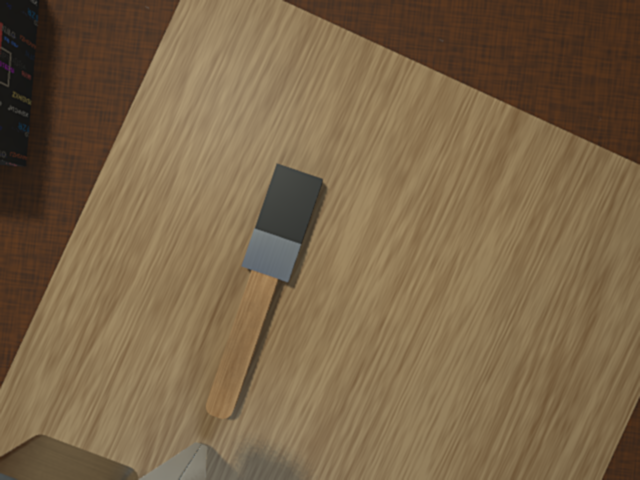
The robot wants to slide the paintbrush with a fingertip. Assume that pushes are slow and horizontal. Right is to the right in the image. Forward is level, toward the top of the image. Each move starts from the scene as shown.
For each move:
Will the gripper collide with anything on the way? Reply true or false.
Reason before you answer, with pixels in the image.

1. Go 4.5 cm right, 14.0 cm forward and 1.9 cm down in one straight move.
Path of the gripper's tip: (200, 446) to (270, 238)
Height above the table: 0.5 cm to -1.4 cm
After 2.4 cm, a finger hits the paintbrush at (212, 414).
Answer: true

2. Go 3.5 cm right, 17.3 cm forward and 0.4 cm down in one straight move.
Path of the gripper's tip: (200, 446) to (254, 188)
Height above the table: 0.5 cm to 0.1 cm
After 2.4 cm, a finger hits the paintbrush at (212, 415).
Answer: true
